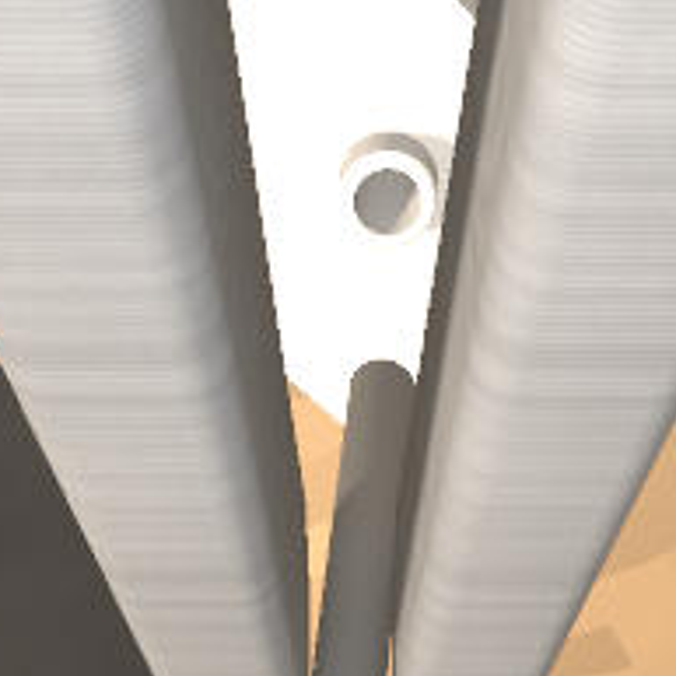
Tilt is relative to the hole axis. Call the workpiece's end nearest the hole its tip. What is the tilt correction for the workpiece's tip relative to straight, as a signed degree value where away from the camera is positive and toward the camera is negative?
+2.1°
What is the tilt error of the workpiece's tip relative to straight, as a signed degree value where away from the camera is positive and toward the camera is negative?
-2.1°
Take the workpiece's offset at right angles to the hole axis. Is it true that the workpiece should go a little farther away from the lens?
Yes
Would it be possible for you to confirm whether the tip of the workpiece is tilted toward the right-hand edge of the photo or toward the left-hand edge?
It is tilted toward the right-hand edge.
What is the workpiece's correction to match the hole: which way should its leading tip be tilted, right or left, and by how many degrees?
Left, 3.0 degrees
